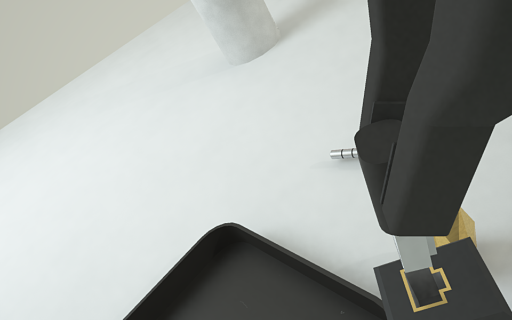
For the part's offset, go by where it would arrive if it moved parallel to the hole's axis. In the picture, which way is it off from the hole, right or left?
right
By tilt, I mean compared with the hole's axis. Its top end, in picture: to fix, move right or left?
left
